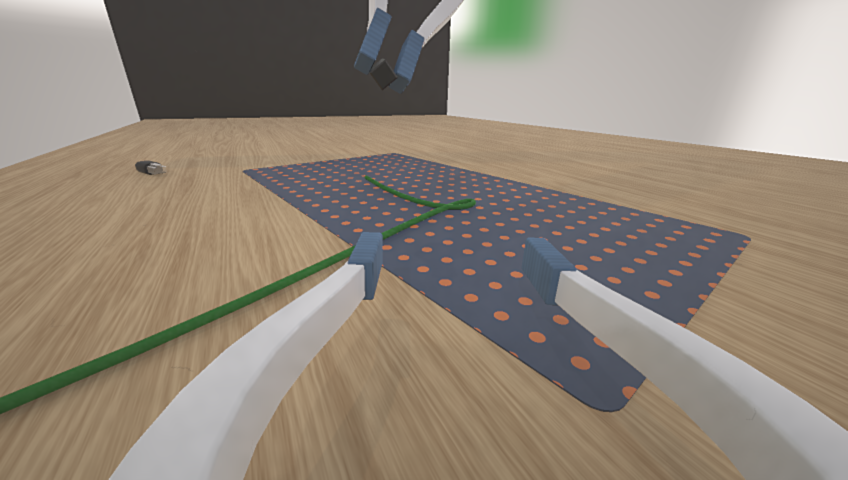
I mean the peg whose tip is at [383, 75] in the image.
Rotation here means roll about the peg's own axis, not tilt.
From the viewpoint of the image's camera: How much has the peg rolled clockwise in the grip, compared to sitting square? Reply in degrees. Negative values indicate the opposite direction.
26

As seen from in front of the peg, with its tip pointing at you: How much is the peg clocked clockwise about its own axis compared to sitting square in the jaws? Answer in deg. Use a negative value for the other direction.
26

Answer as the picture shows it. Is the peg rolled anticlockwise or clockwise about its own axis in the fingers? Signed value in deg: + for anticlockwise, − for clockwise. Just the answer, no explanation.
-26
